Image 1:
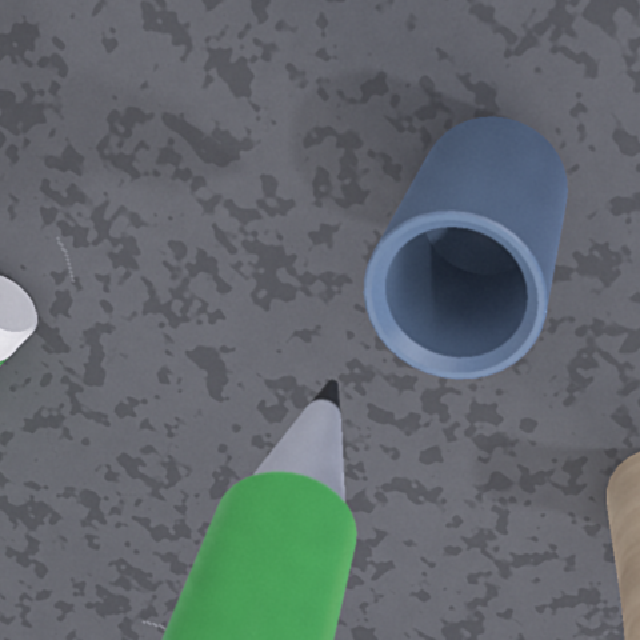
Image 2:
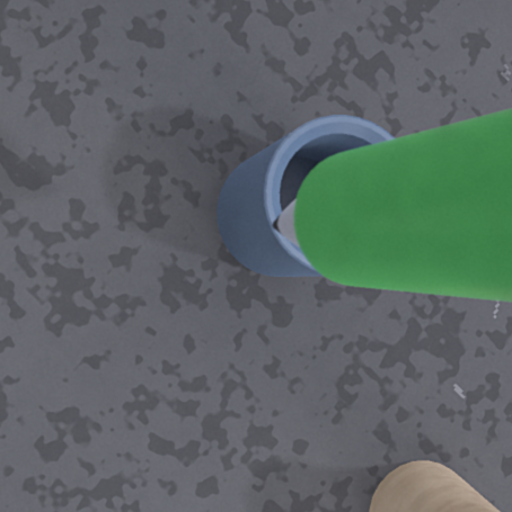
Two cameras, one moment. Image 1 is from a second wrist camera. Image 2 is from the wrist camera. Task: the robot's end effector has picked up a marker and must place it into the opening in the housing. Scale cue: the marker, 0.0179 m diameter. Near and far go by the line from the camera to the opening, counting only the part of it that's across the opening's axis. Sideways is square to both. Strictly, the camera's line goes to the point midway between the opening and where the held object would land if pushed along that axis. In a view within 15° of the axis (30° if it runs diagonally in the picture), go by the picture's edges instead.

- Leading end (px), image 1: (332, 384)
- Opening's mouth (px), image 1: (454, 298)
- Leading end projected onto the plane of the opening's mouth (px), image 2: (256, 230)
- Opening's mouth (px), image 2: (343, 195)
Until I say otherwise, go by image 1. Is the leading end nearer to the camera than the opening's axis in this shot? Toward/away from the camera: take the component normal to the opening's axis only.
No
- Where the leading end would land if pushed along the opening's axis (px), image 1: (358, 333)
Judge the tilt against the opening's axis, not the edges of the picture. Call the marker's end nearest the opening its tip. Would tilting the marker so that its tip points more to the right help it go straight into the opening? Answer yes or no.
yes
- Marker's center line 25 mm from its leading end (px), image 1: (301, 481)
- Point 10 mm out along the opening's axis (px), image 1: (444, 325)
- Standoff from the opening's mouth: 17 mm
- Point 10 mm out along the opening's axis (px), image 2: (359, 190)
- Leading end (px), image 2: (277, 224)
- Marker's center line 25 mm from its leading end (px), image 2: (330, 220)
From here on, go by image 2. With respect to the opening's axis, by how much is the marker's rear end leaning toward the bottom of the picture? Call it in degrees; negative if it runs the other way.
2
